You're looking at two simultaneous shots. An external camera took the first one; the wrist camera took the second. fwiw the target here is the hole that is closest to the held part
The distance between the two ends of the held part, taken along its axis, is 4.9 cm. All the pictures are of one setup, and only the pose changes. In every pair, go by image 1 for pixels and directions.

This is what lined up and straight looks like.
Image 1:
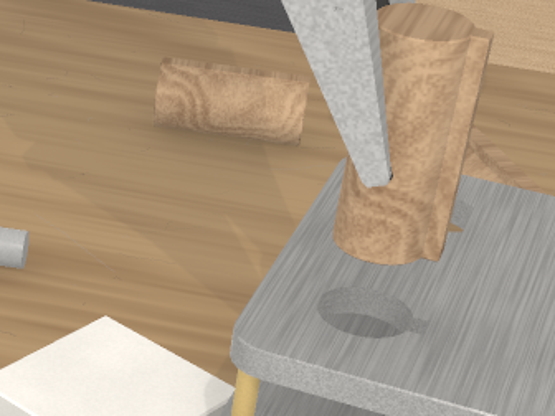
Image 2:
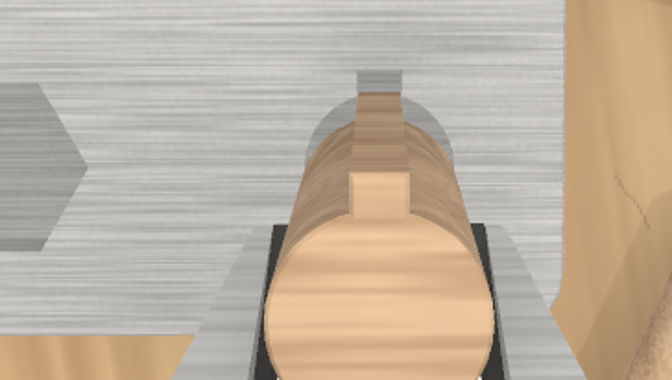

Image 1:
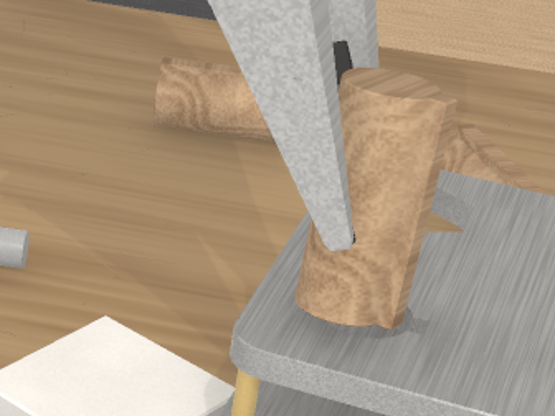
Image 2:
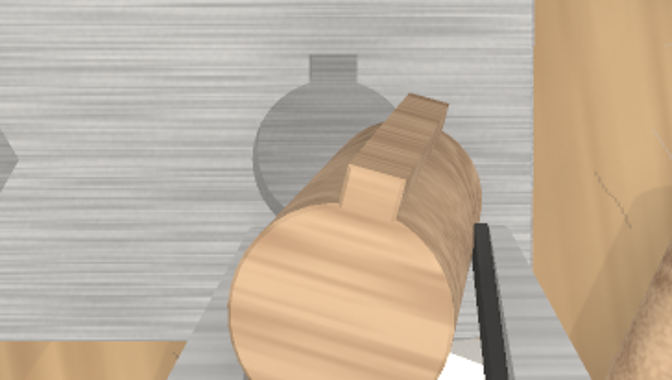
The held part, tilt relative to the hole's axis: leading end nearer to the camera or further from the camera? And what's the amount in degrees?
Nearer, 7 degrees
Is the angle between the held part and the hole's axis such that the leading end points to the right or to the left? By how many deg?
Left, 2 degrees
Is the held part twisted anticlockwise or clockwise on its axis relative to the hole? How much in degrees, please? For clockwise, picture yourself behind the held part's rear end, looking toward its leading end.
Clockwise, 14 degrees
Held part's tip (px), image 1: (340, 306)
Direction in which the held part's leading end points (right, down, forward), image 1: [-0.12, 0.88, 0.47]
